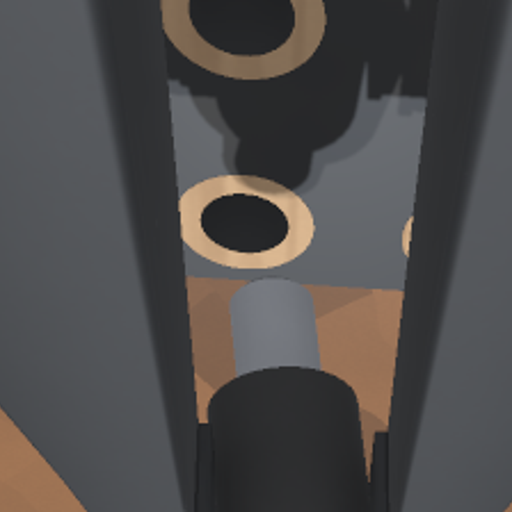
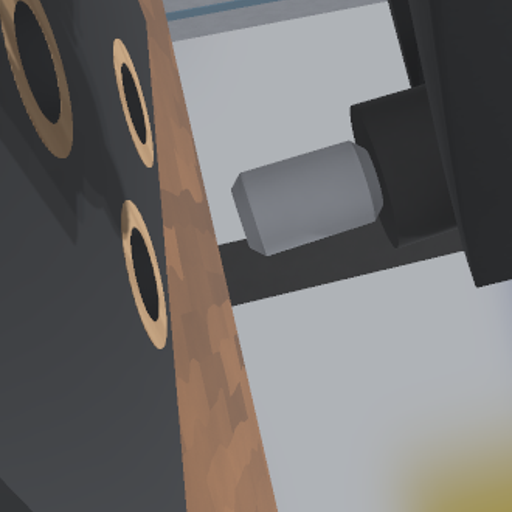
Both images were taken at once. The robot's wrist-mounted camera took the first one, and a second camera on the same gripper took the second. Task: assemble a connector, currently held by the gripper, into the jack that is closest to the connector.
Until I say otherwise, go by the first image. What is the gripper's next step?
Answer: Swing the connector's tail end 6 degrees to the left, pivoting on its tip. Shift the connector 2.9 mm to the left and 1.7 mm away from the viewer. Then push it straight in.

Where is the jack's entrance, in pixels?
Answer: (244, 223)

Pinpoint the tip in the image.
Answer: (270, 294)

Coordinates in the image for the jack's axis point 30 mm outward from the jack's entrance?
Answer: (238, 468)

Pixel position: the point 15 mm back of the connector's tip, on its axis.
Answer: (284, 418)

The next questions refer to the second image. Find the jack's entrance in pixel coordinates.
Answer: (144, 274)

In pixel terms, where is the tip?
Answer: (240, 218)

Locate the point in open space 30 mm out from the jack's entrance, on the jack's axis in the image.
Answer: (442, 205)

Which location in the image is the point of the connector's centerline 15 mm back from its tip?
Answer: (382, 174)

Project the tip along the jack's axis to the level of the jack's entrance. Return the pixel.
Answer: (138, 241)

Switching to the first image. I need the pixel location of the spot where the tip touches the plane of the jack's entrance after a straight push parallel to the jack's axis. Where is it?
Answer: (272, 215)
